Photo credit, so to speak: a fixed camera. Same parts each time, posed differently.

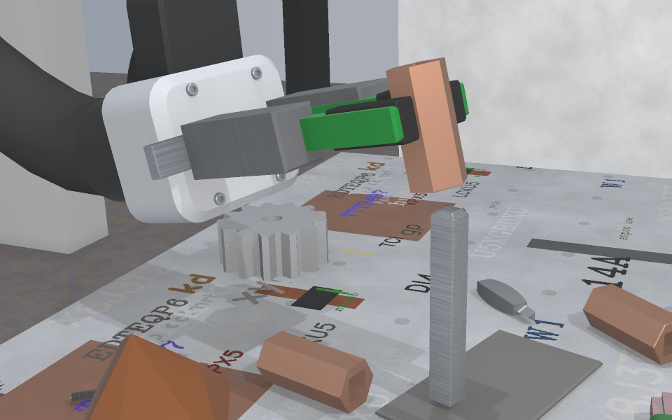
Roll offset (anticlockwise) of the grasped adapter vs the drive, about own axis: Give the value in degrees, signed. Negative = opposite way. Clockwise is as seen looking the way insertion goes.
-5.0

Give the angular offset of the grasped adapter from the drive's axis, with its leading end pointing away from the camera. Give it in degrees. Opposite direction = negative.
-4.3

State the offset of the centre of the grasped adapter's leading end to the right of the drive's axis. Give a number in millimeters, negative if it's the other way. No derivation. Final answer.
-3.6

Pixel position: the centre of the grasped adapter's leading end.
(439, 185)

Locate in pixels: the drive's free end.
(449, 208)

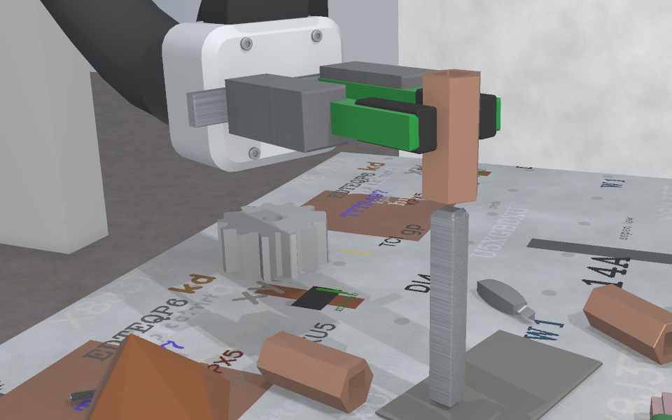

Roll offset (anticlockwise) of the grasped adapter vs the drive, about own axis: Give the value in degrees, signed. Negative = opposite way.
0.0

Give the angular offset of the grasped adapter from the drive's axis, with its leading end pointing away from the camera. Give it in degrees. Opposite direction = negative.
-0.1

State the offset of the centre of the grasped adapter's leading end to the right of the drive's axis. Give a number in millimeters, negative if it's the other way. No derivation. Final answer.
0.0

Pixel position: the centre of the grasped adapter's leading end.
(450, 195)

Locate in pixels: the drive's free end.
(449, 208)

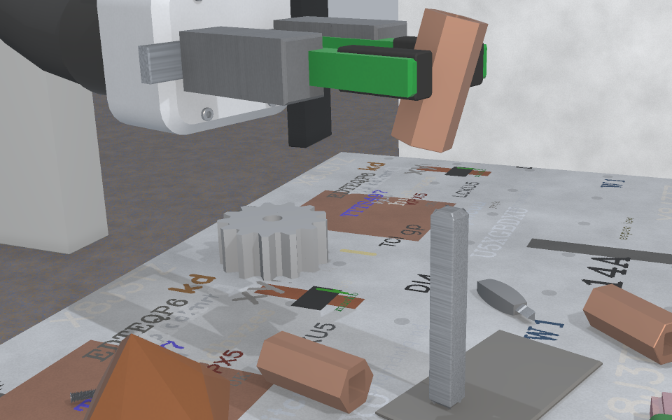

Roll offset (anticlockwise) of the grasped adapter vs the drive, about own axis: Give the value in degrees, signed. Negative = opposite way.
-14.2

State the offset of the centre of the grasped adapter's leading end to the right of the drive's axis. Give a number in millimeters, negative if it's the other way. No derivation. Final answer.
-9.4

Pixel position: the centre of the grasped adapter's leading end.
(421, 142)

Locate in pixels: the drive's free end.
(449, 208)
